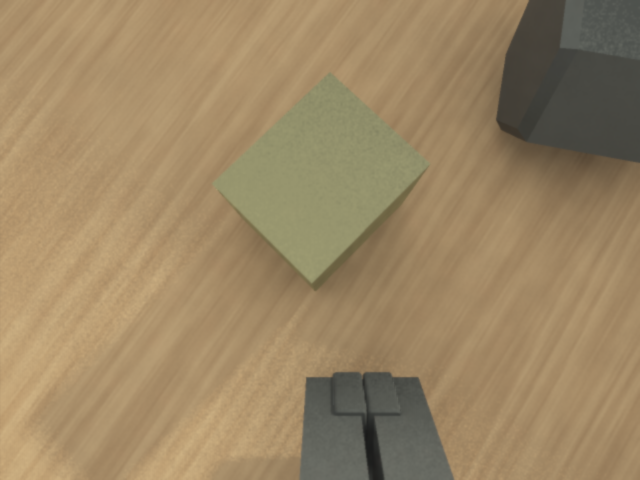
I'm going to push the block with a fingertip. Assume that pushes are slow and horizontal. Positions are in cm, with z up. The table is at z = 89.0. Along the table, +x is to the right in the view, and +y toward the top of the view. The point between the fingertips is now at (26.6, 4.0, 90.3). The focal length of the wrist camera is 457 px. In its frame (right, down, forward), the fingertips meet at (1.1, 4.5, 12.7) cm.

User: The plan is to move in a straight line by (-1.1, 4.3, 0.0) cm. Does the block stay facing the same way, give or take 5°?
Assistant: No.
